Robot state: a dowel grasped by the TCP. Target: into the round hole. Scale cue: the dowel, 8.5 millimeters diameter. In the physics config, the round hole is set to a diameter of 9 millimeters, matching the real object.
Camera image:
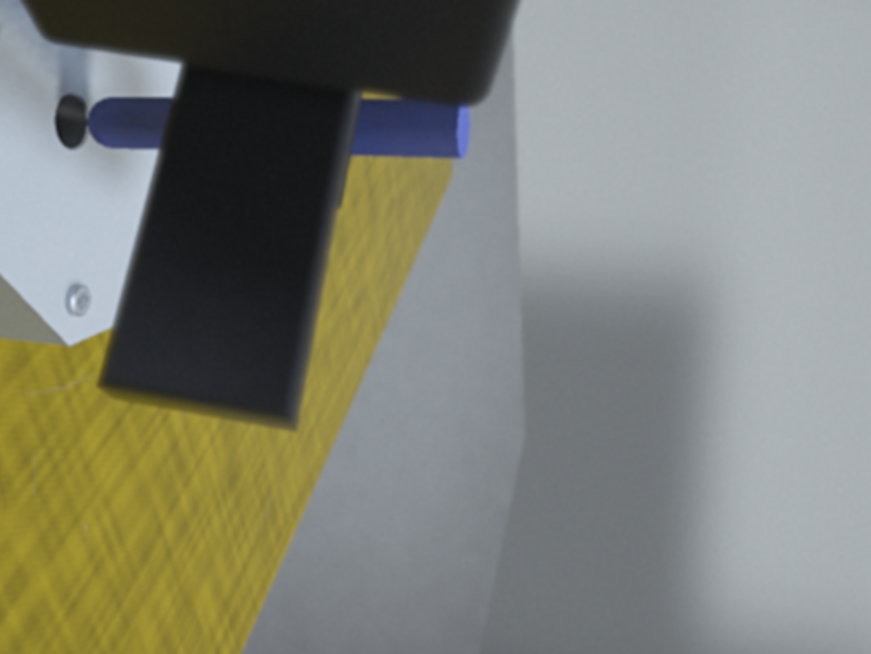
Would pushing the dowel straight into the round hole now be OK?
Yes. It's lined up and straight, so push it straight in.
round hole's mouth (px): x=72, y=121
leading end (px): x=92, y=122
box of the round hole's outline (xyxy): [56, 94, 88, 148]
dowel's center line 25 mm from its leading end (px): x=227, y=124
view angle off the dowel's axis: 55.3 degrees
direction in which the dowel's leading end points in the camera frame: [-0.94, -0.06, 0.33]
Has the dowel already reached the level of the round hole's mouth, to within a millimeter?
no
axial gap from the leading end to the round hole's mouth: 3.7 mm
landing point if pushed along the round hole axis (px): x=73, y=122
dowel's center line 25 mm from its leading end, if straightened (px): x=227, y=124
